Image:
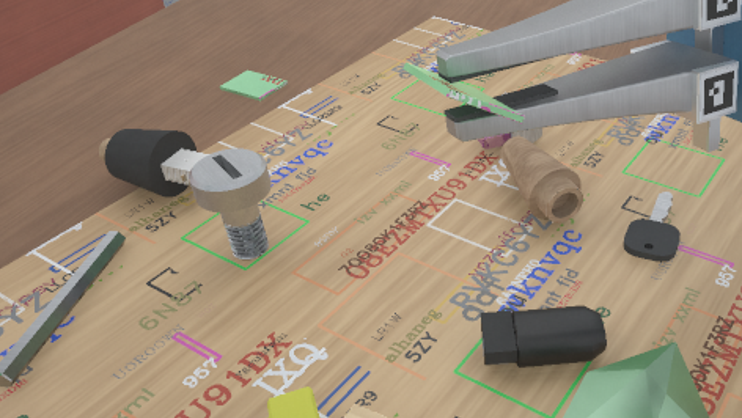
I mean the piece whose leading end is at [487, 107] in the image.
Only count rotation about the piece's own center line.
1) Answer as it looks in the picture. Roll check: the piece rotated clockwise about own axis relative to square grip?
Yes
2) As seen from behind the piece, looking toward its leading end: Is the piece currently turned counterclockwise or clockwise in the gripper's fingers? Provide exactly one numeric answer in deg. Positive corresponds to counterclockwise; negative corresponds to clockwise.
32
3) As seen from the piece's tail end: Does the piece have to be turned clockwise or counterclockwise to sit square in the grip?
Clockwise
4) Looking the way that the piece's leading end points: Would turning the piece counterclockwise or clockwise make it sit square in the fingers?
Clockwise
